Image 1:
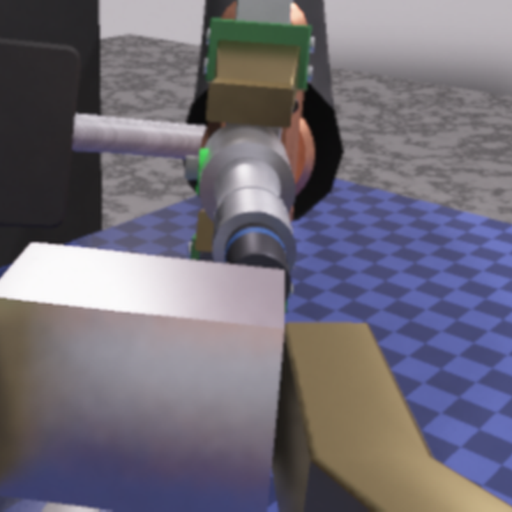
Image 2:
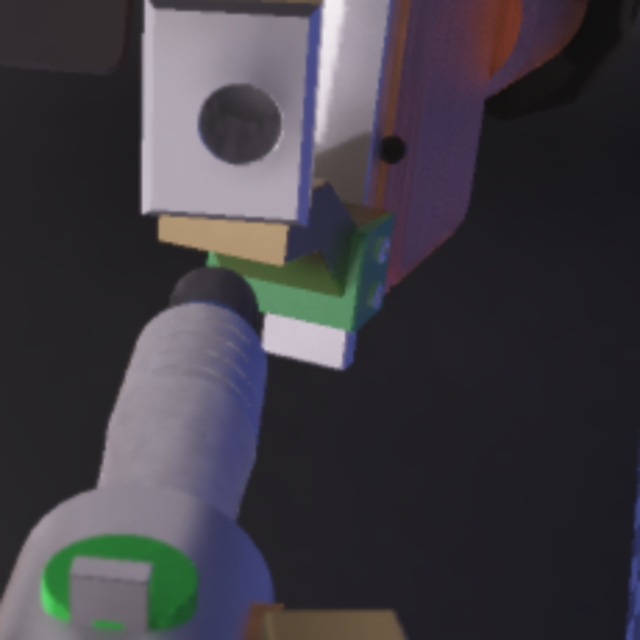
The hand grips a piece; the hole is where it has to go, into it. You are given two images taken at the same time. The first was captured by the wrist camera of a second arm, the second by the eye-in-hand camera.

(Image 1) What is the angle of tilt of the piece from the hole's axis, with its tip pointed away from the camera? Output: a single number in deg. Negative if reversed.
-1
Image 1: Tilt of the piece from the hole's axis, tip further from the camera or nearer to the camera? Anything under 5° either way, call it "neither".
neither
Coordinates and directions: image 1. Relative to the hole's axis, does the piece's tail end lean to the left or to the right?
Left
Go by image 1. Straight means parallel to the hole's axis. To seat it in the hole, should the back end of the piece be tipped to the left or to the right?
right
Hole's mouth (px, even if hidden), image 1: (157, 354)
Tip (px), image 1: (258, 284)
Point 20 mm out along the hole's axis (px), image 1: (175, 296)
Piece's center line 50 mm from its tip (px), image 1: (248, 200)
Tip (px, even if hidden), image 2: (214, 305)
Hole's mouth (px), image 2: (240, 124)
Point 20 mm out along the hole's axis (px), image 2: (225, 181)
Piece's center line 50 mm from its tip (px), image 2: (159, 533)
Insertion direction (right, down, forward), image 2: [0.14, -0.43, 0.89]
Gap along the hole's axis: 29.2 mm
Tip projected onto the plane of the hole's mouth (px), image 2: (238, 207)
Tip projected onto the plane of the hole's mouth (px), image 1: (252, 367)
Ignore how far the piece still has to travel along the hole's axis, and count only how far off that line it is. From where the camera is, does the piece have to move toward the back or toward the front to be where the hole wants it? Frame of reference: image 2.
front
